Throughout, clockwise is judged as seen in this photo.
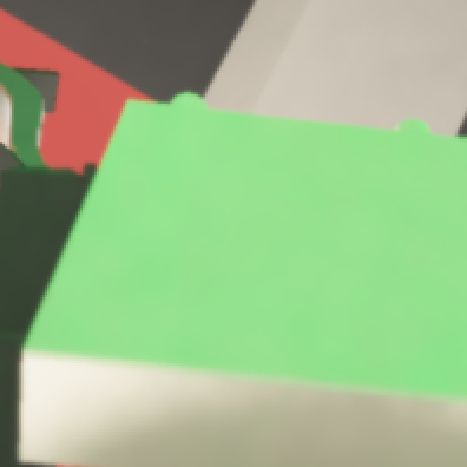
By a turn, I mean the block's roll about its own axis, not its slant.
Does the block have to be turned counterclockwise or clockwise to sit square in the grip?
counterclockwise
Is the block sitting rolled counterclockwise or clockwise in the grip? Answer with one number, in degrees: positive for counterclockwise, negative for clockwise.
-4
